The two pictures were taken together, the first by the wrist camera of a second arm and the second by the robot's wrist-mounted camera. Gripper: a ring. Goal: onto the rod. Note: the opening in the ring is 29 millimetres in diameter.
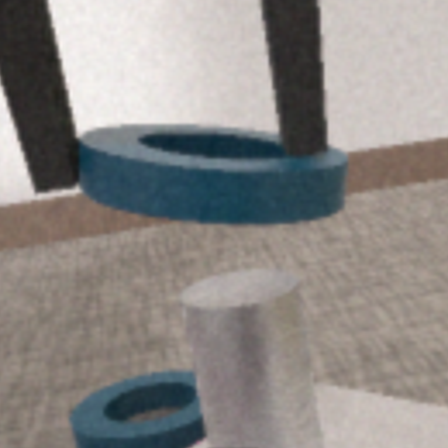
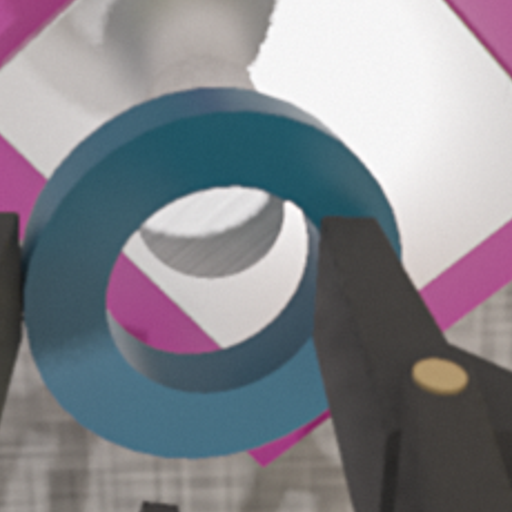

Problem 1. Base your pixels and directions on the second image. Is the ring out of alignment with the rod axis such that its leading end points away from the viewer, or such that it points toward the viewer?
Toward
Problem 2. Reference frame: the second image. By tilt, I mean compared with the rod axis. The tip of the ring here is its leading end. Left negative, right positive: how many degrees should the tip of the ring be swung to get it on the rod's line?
12°
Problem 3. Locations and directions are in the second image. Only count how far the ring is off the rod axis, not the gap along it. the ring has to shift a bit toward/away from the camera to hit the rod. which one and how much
away, 1.8 mm
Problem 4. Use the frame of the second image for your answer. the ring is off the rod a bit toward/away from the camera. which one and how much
toward, 1.8 mm
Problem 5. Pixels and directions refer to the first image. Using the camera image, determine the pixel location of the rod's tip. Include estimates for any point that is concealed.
(239,287)
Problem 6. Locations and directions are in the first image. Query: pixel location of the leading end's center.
(215,194)
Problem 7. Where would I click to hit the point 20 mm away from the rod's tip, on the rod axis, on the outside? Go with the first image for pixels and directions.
(222,187)
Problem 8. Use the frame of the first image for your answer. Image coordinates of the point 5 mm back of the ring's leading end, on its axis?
(216,168)
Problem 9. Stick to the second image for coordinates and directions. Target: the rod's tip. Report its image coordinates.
(210,211)
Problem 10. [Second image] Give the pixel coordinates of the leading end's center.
(203,259)
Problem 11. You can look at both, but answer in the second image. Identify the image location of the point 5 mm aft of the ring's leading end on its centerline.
(212,277)
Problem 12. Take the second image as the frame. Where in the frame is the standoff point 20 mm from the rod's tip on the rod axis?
(215,275)
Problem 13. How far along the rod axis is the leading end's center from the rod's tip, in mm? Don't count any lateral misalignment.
18.6 mm
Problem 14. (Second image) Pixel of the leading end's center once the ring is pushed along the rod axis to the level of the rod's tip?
(200,201)
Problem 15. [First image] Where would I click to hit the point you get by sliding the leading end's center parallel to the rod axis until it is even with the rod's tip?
(231,286)
